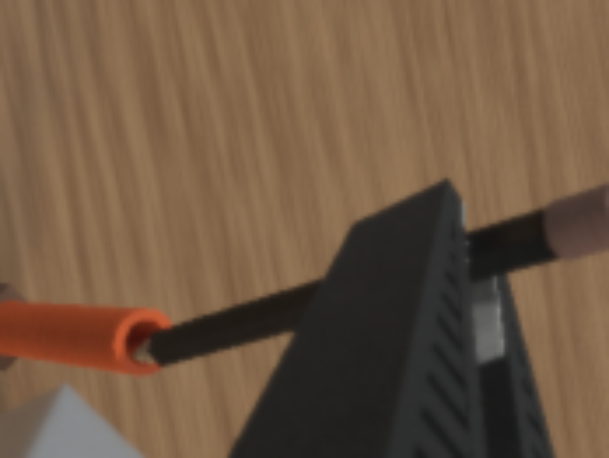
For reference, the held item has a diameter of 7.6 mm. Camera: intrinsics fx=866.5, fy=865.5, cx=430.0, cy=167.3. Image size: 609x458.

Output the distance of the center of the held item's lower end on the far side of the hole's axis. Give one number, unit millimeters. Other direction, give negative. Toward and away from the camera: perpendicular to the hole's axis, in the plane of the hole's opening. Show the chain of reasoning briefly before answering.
Leading end at (131, 357), hole at (145, 342)
Gap along the axis ≈ 2.7 mm
Pushed straight in, it lands at (124, 356)
Its miss has a component of 17.8 px nearer to the camera
Scale that way ≈ 4.73 px/mm
Offset = 17.8 / 4.73 = 3.8 mm
So: -3.8

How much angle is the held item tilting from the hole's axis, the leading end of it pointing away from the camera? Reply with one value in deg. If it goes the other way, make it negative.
-1

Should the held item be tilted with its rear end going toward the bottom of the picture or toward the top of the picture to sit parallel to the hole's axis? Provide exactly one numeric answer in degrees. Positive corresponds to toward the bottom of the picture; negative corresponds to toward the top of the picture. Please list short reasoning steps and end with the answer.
Leading end at (131, 357)
50 mm back along its center line: (306, 305)
If it were straight, that would be at (297, 378)
The difference has a component of 73.8 px toward the top of the picture
At about 6.69 px/mm, that's 73.8 / 6.69 = 11.0 mm
Its rear end leans asin(11.0 / 50) = 13° that way, so its leading end points toward the bottom of the picture
So: 13

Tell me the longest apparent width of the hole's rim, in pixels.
47 px

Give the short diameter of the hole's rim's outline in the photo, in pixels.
41 px

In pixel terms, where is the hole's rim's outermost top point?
(150, 319)

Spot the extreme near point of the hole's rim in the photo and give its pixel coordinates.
(124, 339)

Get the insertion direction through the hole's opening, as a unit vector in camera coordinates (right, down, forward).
[-0.73, 0.08, 0.68]

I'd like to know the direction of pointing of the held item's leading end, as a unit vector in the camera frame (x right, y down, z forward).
[-0.75, 0.29, 0.60]
